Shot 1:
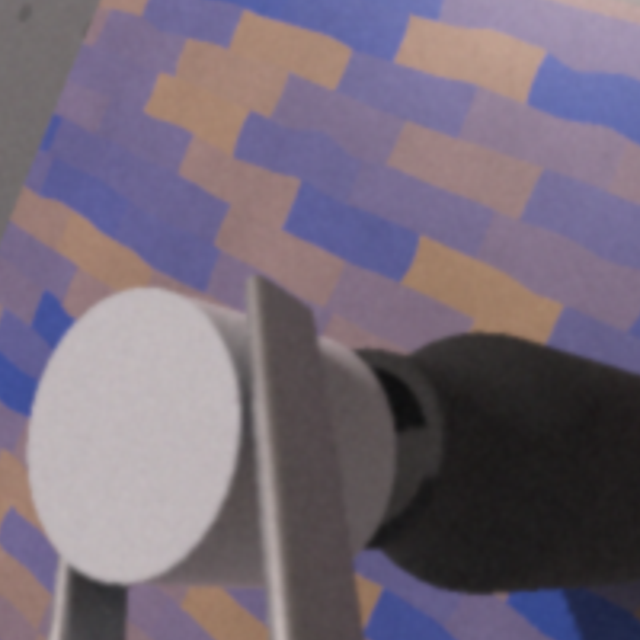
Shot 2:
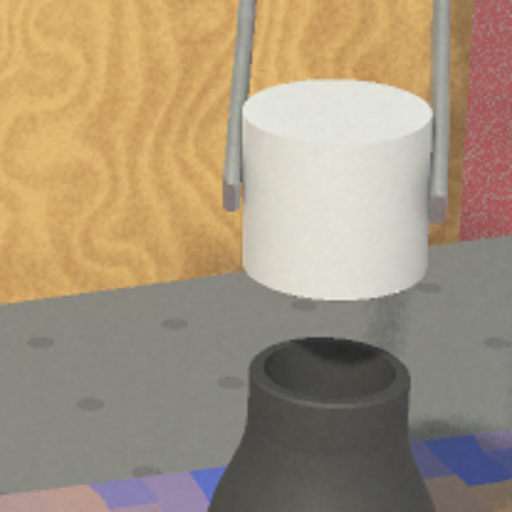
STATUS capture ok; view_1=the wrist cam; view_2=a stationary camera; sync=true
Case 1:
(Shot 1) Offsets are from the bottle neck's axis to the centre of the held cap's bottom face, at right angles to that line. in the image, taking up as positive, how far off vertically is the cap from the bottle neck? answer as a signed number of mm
-3.2 mm
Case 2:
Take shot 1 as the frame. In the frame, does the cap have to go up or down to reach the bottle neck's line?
It has to go up in the frame.
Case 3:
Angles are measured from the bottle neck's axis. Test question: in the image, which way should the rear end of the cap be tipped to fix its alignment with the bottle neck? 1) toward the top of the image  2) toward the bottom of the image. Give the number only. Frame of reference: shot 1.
2
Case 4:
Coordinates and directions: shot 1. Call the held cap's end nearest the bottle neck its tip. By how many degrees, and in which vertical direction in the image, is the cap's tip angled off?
2° down
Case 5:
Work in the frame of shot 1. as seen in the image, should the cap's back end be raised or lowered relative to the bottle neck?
it should be lowered.
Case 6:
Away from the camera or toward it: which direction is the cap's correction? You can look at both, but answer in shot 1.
Away from the camera.
